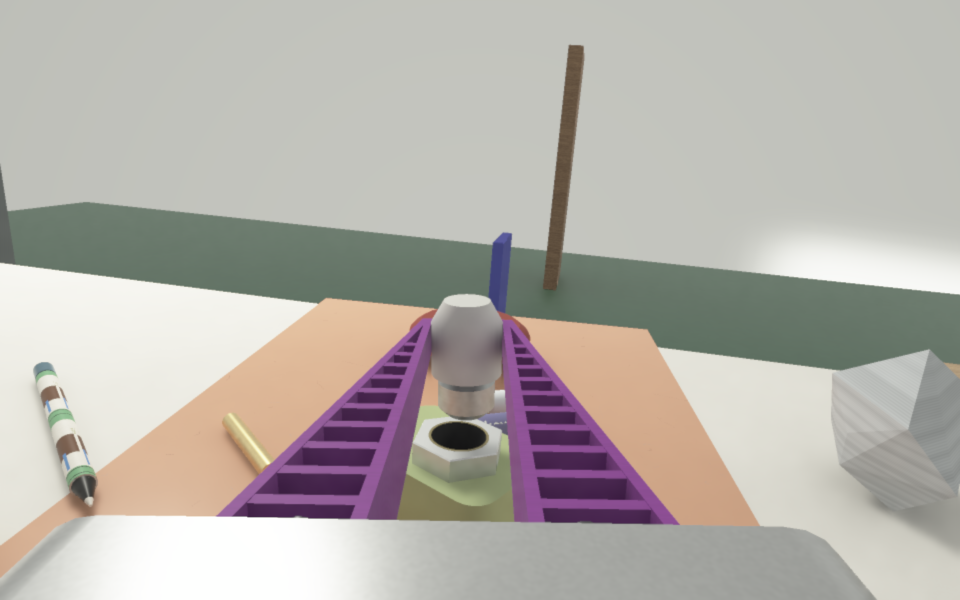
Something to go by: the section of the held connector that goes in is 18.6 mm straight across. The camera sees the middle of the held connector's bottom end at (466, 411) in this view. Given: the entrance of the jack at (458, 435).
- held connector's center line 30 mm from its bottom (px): (467, 324)
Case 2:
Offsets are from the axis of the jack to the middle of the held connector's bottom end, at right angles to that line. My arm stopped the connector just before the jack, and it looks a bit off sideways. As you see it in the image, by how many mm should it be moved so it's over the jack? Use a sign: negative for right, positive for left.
+1.8 mm
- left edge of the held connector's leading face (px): (446, 410)
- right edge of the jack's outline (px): (486, 437)
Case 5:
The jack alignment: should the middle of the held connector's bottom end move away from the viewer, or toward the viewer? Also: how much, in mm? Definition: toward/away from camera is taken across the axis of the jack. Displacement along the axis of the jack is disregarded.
away, 2.6 mm
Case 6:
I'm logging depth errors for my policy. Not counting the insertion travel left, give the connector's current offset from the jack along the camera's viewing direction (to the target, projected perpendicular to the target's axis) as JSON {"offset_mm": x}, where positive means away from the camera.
{"offset_mm": -2.6}
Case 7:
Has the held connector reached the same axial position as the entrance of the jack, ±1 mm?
no
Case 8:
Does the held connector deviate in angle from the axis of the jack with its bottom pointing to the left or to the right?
right
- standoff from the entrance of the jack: 10.6 mm
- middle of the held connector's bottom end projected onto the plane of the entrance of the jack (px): (464, 439)
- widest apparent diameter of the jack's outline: 56 px
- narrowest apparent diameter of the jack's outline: 28 px
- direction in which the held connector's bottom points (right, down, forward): [-0.02, 0.96, 0.27]
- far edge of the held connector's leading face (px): (466, 402)
